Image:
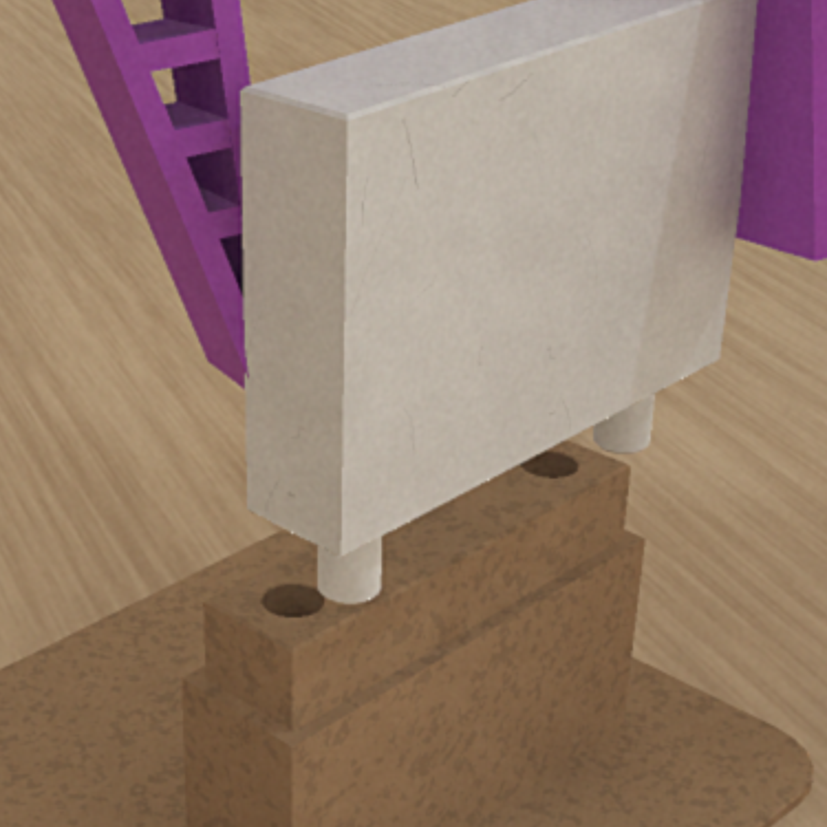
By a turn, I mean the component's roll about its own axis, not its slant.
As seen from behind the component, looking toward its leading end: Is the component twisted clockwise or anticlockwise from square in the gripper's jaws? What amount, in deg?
Anticlockwise, 23 degrees

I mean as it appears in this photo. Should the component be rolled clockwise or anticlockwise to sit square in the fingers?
Clockwise
